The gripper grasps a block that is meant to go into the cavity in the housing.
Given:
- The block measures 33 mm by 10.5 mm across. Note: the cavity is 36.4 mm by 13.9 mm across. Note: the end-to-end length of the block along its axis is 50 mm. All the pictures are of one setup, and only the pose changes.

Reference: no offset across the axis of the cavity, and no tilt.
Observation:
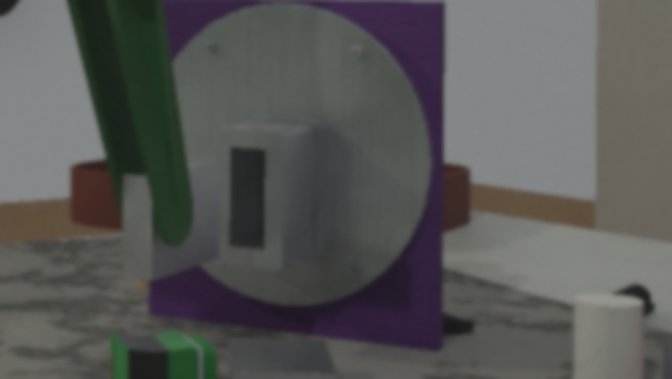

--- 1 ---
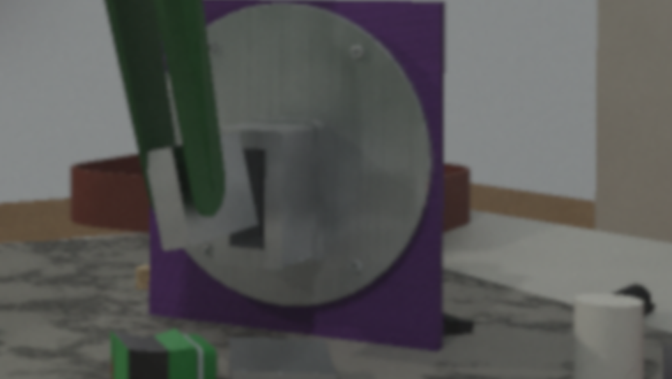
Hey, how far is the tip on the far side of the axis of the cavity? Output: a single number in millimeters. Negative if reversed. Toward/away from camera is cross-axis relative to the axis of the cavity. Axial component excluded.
-3
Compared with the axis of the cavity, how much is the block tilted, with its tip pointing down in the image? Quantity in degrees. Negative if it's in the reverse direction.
-1
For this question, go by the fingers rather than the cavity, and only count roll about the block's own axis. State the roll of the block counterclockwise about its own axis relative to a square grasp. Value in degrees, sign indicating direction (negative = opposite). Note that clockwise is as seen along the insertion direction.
13
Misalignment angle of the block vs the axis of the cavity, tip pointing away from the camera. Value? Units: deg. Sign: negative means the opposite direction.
-2
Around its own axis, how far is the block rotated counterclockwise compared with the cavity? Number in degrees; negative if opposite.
13
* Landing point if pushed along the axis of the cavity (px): (249, 176)

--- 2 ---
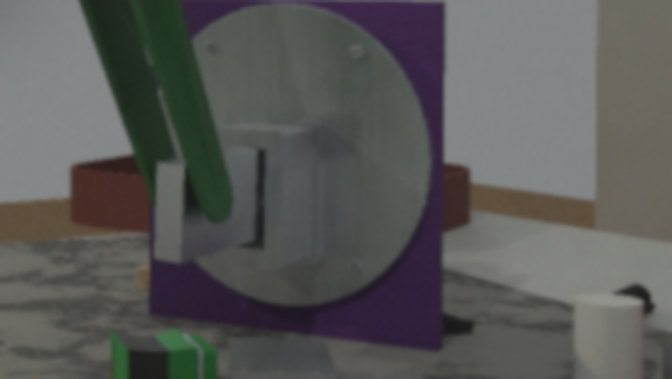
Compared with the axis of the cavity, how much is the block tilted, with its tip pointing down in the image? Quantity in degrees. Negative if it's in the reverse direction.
0
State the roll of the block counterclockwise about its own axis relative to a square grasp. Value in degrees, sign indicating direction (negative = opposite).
-14
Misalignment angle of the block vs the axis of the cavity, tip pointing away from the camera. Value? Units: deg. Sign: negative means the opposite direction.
-5
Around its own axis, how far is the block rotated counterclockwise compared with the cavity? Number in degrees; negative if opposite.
-3
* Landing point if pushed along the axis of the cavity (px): (247, 191)

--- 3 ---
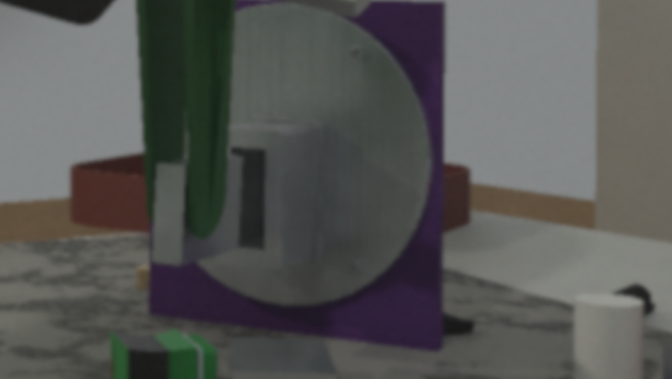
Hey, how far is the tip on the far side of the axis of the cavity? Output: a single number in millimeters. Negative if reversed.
2
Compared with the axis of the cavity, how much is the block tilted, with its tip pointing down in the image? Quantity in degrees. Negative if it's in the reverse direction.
1
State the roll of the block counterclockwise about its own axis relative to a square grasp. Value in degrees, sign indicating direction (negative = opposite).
10
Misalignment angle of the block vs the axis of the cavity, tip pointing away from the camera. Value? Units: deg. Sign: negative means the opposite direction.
3
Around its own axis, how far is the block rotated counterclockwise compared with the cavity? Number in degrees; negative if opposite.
-2
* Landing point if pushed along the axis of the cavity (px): (241, 197)

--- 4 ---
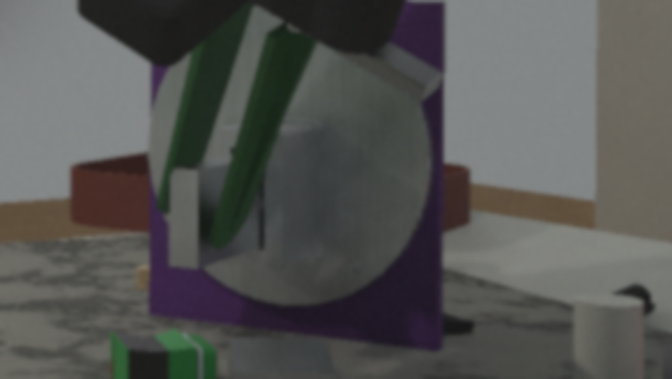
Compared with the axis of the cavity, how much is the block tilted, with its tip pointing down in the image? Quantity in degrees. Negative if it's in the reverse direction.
0
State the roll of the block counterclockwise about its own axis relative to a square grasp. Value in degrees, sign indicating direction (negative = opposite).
28
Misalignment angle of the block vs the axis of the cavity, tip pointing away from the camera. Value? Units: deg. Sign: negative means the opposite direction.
0
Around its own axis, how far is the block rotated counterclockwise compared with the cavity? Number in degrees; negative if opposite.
0
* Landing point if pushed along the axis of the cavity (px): (247, 200)

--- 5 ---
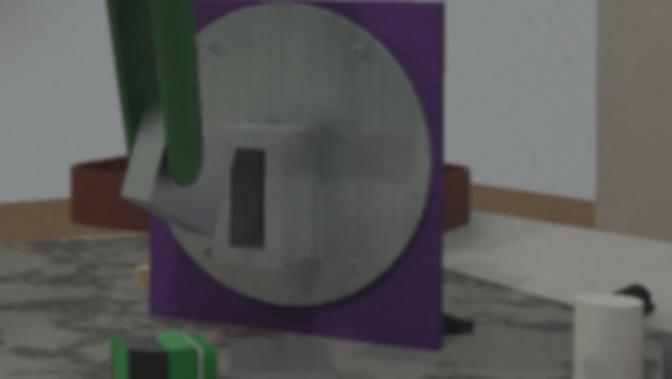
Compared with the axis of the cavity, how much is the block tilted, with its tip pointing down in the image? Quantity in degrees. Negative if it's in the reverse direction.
20
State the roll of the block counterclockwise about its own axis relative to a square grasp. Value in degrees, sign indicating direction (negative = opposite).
-6
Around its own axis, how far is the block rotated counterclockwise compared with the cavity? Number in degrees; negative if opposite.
-5
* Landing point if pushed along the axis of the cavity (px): (247, 180)

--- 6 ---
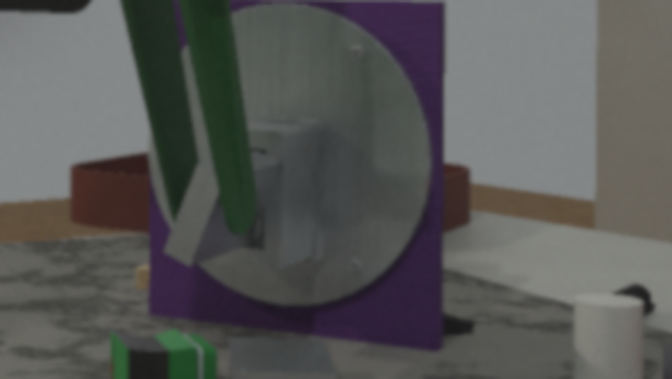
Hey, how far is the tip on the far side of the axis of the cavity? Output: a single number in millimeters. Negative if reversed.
-3
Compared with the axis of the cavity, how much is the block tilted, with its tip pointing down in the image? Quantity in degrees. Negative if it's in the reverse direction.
-1
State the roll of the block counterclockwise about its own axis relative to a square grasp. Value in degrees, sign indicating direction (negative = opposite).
-22
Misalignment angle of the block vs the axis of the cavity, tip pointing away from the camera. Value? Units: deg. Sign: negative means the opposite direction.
1
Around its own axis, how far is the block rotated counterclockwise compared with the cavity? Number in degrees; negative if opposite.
-22
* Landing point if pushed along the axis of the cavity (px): (253, 197)

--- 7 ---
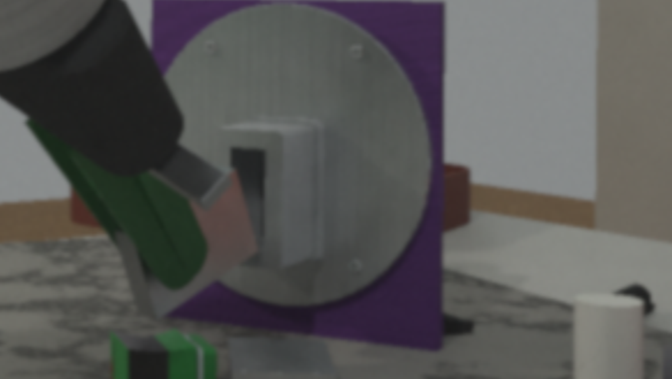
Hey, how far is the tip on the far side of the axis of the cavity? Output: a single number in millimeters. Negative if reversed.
1
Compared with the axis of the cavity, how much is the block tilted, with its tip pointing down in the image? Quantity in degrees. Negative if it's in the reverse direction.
-15
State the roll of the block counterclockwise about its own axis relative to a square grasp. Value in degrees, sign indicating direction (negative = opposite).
21
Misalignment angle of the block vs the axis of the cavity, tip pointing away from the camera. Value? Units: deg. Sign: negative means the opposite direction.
-29
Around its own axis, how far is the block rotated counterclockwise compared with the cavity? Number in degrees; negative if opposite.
2
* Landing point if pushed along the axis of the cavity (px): (246, 205)
